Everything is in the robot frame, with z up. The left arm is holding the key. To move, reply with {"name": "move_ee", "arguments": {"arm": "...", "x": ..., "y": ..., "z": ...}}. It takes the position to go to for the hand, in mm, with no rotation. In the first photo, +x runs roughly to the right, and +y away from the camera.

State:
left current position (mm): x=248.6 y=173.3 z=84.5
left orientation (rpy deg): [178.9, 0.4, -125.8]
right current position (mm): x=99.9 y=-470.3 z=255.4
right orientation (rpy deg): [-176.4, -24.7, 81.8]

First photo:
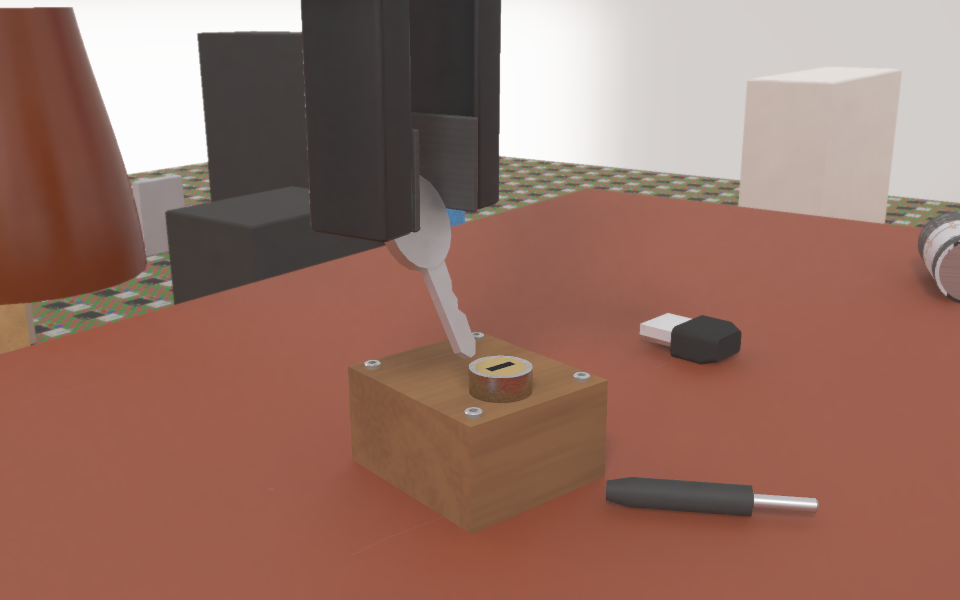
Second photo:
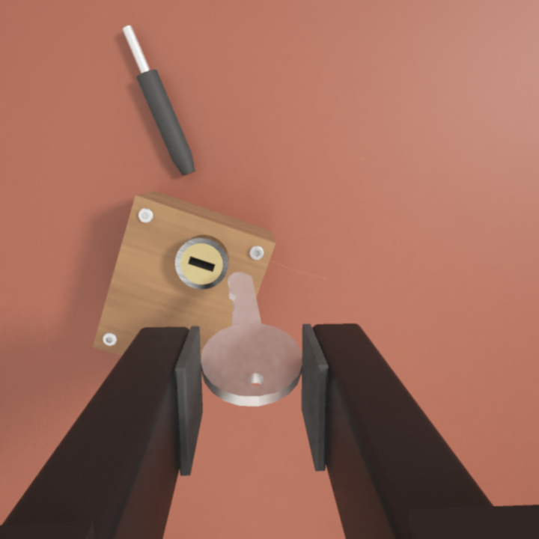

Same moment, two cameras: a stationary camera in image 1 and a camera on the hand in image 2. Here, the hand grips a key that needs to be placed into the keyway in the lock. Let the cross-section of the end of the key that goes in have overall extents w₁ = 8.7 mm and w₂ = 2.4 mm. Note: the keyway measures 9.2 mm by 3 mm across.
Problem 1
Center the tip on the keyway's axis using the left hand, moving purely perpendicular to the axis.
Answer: {"name": "move_ee", "arguments": {"arm": "left", "x": 258.1, "y": 182.2, "z": 84.5}}
